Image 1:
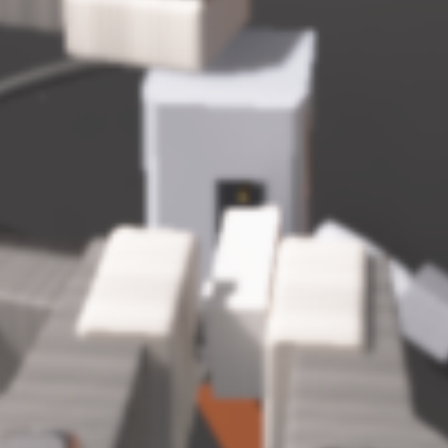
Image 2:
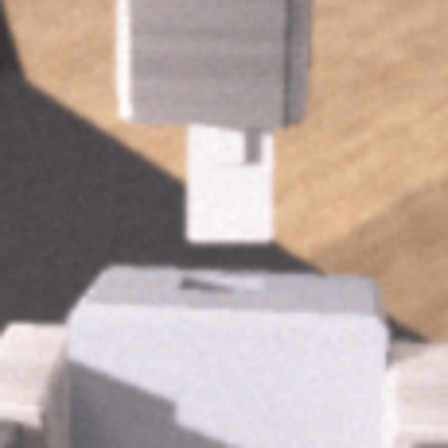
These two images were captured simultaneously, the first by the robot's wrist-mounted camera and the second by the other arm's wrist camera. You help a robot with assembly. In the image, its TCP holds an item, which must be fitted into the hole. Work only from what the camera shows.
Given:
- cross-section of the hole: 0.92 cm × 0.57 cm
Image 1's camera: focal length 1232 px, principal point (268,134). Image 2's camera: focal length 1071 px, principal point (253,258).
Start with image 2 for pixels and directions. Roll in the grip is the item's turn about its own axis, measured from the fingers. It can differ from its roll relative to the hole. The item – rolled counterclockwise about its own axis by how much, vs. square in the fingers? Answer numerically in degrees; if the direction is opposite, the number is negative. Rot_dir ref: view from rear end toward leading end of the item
6

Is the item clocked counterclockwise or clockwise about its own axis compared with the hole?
counterclockwise
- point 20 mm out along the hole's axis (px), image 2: (224,107)
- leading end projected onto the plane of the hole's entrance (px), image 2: (228,279)

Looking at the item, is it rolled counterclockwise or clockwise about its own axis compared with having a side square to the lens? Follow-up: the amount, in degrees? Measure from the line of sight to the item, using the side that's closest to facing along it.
counterclockwise, 1 degree
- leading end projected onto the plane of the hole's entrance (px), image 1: (261,220)

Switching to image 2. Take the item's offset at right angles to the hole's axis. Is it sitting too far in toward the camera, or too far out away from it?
Too far out away from it

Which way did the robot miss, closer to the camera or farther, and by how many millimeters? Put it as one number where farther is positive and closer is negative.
+2 mm
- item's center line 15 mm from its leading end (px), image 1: (243,324)
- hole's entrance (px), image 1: (241,216)
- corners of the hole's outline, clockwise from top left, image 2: (184,275), (264,279), (260,293), (177,289)
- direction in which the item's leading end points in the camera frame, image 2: [-0.02, 0.97, 0.26]
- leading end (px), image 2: (228,236)
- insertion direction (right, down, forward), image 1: [0.08, -0.44, 0.89]
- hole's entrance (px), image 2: (221,284)
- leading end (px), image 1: (257,244)

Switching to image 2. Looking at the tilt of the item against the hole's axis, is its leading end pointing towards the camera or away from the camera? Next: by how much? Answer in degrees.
0 degrees
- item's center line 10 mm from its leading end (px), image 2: (230,149)
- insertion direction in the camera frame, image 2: [-0.02, 0.97, 0.25]
